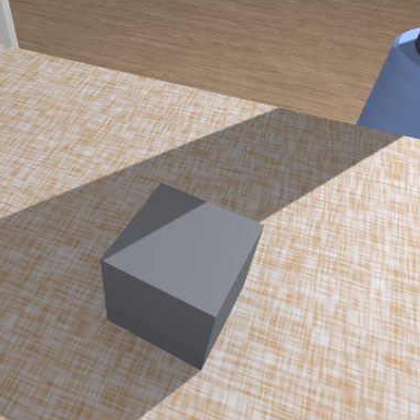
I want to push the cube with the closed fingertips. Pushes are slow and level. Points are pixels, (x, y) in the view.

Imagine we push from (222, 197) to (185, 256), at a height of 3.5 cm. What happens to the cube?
It slides along with almost no turn.

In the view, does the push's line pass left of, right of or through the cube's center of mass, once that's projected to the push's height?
Through it

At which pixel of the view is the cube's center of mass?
(180, 275)
